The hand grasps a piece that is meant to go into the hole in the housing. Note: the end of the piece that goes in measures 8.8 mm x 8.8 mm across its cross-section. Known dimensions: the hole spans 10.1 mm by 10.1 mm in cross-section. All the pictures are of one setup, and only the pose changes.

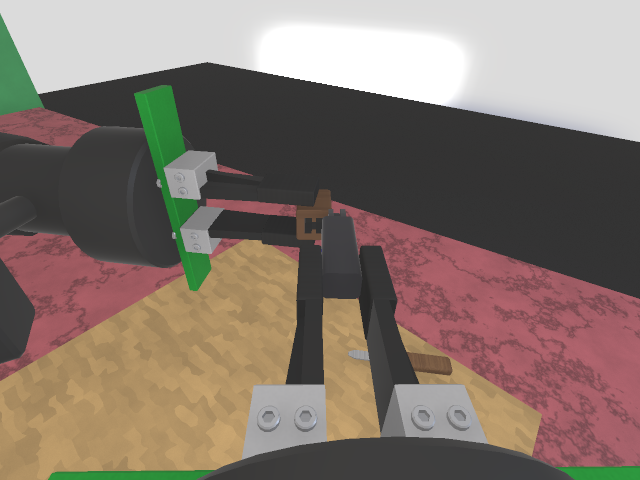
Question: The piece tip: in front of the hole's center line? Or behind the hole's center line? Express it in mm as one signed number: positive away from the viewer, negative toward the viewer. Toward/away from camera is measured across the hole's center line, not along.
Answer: -5.8
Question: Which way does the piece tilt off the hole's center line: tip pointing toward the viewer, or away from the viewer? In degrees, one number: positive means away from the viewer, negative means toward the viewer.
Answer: 0
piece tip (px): (336,215)
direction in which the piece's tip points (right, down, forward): [0.01, -0.57, 0.82]
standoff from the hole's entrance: 0.5 mm

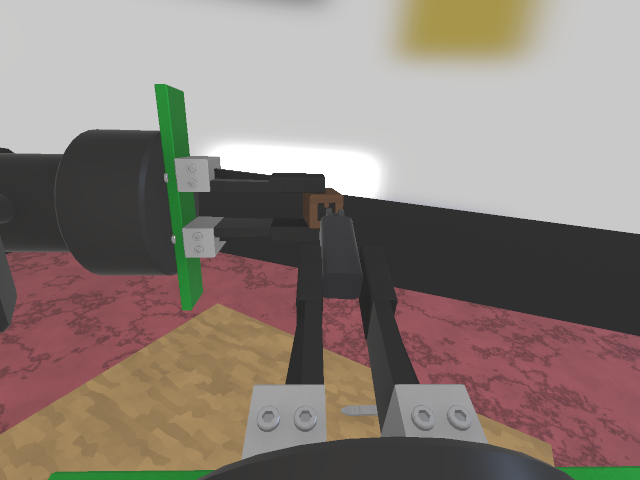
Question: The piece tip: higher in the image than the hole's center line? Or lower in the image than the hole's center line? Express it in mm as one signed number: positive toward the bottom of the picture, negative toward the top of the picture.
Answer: 0.3
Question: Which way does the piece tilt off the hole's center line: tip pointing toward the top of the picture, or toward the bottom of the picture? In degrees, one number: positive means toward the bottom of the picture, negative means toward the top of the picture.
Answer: -17
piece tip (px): (334,215)
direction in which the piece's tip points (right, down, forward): [-0.02, -0.57, 0.82]
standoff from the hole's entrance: 8.6 mm

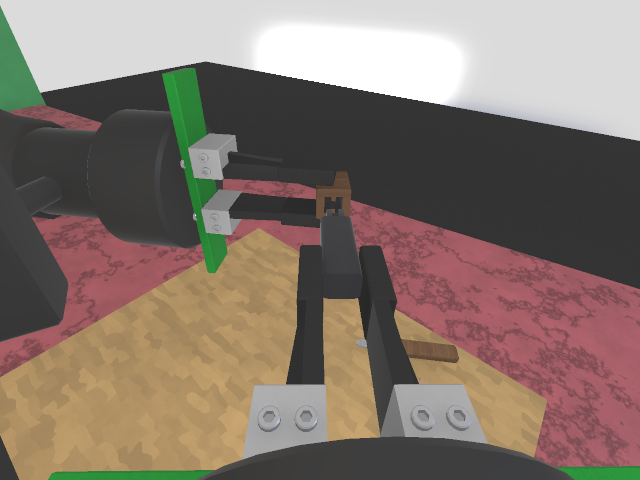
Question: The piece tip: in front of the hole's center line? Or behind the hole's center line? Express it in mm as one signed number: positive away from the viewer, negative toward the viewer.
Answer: 0.3
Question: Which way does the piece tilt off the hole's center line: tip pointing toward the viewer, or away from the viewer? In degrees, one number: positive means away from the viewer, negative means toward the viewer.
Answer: 0
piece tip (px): (334,215)
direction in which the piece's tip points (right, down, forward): [-0.02, -0.57, 0.82]
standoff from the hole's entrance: 11.3 mm

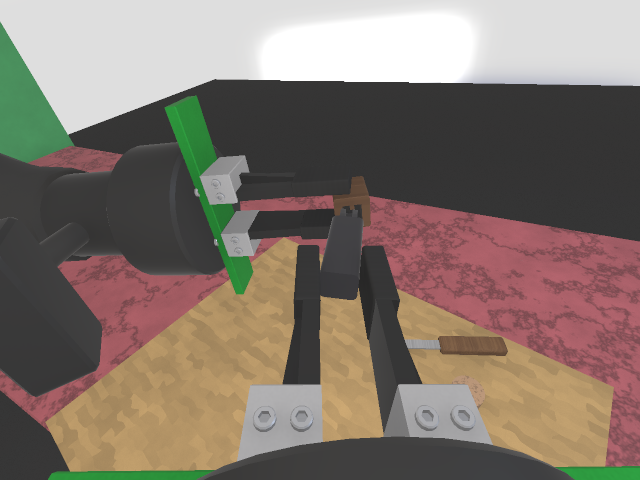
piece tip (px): (348,216)
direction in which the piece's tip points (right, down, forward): [0.15, -0.56, 0.81]
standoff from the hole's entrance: 2.4 mm

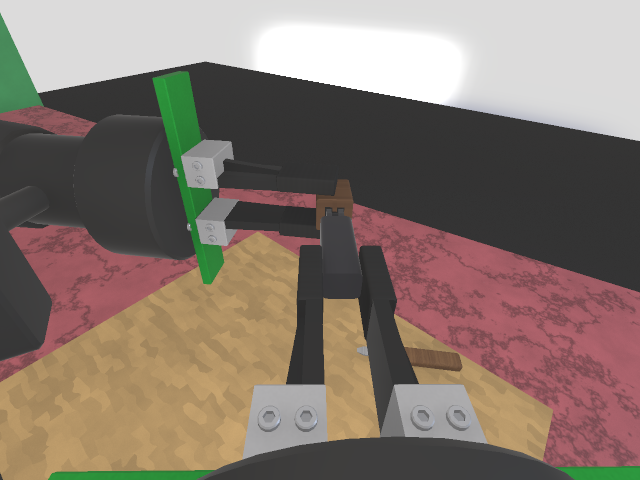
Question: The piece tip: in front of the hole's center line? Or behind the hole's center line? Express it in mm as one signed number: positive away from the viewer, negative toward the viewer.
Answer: 0.0
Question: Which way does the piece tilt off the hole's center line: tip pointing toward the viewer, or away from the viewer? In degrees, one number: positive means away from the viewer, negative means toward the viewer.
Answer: 0
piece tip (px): (334,215)
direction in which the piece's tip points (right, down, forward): [-0.02, -0.57, 0.82]
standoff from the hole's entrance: 0.2 mm
